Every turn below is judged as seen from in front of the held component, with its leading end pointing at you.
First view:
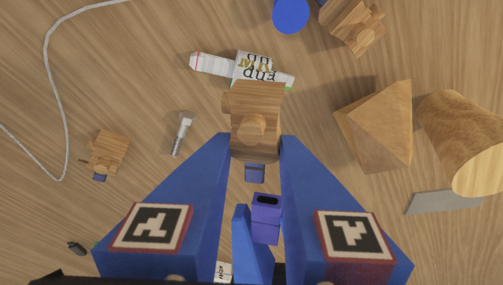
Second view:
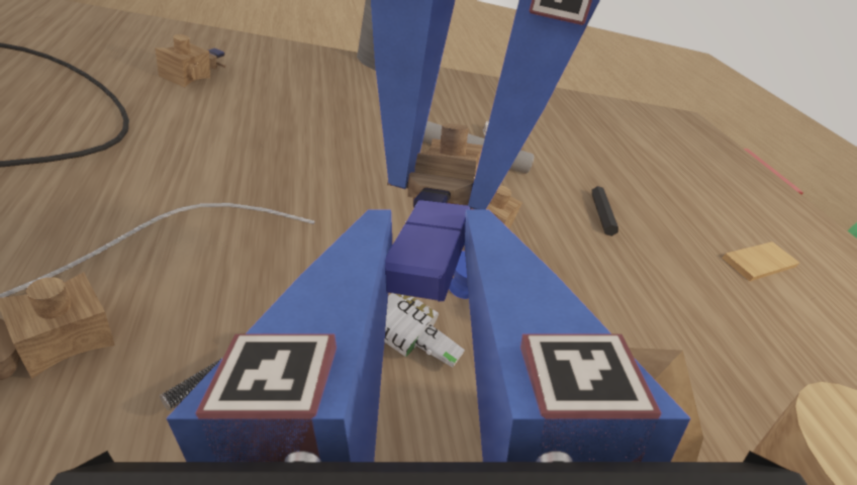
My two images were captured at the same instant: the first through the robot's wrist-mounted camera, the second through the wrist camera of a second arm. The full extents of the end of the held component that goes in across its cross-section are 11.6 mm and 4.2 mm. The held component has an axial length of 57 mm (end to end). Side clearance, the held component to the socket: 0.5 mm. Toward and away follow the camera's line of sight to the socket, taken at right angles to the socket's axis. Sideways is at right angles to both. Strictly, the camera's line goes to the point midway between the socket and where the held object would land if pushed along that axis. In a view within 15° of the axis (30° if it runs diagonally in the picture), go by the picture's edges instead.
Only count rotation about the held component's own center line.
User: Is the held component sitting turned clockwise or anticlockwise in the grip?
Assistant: anticlockwise
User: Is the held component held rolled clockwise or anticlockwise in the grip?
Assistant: anticlockwise
